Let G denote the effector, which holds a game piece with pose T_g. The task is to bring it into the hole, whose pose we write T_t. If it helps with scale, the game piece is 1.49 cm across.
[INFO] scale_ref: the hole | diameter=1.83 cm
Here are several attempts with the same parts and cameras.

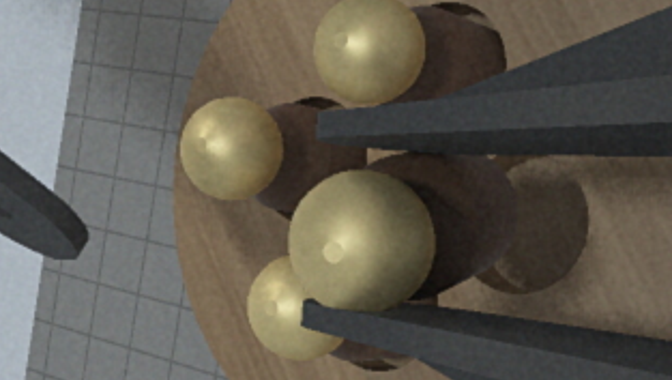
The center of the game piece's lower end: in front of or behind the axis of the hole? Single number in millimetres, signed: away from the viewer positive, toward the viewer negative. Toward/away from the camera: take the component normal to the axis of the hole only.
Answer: -2.0
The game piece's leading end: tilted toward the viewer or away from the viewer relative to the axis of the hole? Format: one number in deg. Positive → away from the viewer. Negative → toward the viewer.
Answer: +10
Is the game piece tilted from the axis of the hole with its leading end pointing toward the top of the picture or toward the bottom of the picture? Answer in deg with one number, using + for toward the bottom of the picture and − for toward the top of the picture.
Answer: -8
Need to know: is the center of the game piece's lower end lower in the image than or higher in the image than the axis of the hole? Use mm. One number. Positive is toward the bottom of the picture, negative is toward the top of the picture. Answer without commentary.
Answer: -0.4

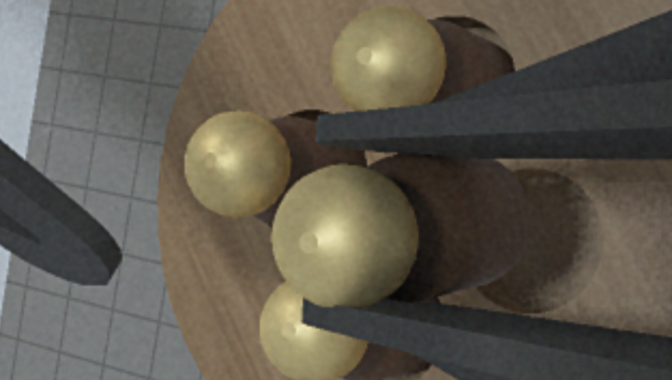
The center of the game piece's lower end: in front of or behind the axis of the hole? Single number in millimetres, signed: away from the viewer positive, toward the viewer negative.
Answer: +0.3
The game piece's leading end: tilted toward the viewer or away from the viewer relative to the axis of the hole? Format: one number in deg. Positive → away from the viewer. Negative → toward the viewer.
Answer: -2
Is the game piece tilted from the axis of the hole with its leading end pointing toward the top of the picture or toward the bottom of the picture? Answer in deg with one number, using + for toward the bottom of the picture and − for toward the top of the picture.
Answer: -6
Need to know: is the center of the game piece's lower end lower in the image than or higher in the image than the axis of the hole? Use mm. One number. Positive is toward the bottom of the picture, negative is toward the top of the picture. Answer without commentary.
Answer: -1.8

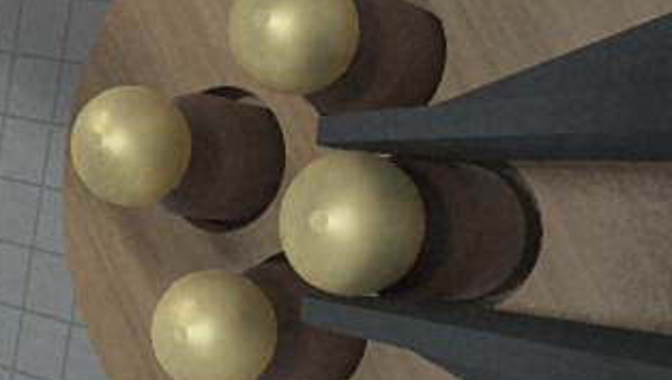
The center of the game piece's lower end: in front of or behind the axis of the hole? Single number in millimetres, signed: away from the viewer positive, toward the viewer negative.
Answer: 0.0
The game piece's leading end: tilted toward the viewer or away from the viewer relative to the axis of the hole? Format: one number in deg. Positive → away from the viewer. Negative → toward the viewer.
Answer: 0
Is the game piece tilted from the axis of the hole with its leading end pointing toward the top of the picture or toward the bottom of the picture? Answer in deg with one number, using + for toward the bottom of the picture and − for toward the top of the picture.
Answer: 0
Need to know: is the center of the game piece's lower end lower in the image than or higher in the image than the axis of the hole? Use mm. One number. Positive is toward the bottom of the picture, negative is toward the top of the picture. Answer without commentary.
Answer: 0.0

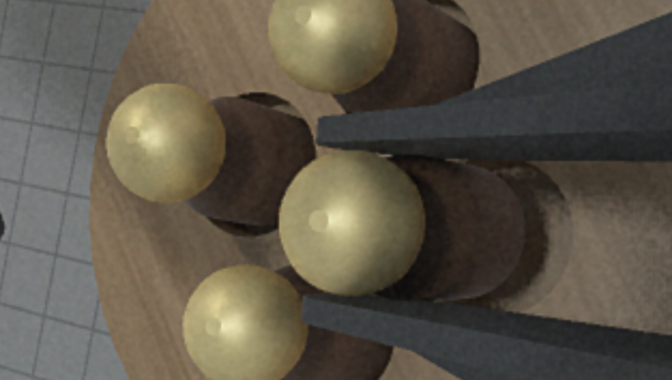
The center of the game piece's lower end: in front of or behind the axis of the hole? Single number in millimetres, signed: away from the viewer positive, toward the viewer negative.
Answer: +2.5
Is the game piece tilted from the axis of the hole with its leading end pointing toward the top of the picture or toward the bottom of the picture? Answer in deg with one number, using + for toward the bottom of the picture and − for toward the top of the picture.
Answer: -3
